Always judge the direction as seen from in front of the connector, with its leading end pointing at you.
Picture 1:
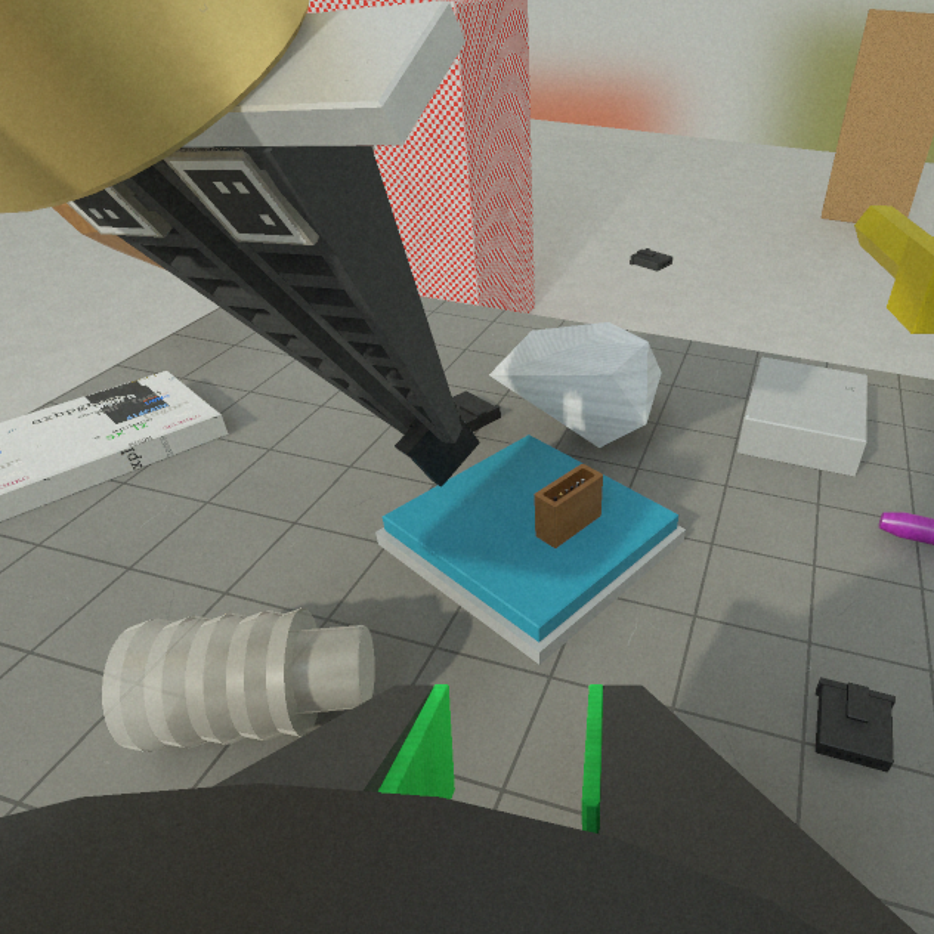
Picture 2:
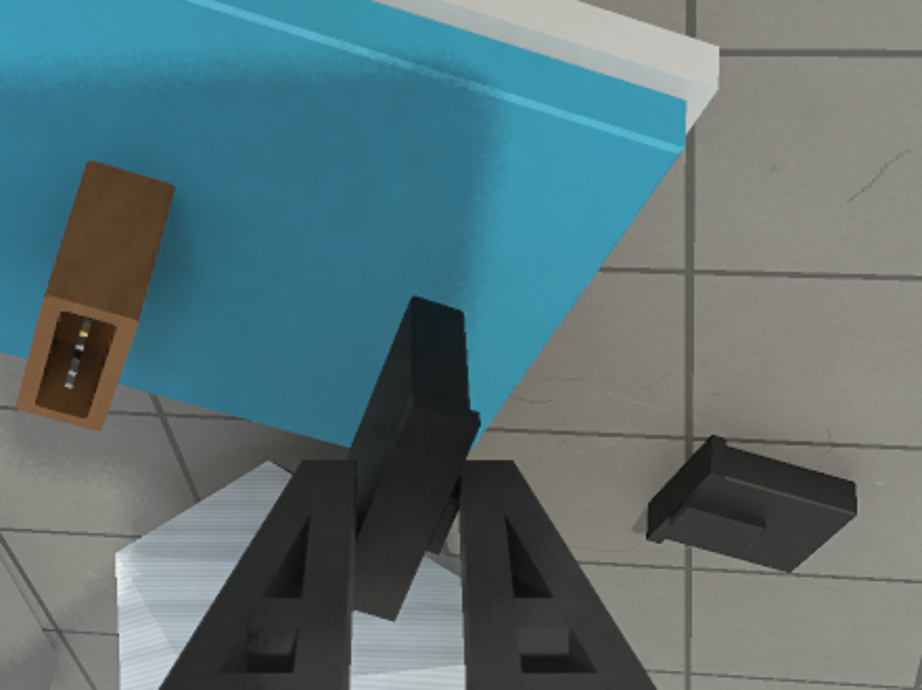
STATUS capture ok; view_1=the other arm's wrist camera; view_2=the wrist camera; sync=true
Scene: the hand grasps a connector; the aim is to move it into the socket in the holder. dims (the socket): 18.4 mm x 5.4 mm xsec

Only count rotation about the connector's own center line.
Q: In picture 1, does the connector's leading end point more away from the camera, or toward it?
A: Away
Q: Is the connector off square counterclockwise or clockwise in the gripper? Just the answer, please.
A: Counterclockwise
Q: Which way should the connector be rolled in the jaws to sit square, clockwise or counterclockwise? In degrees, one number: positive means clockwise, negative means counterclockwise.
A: 20
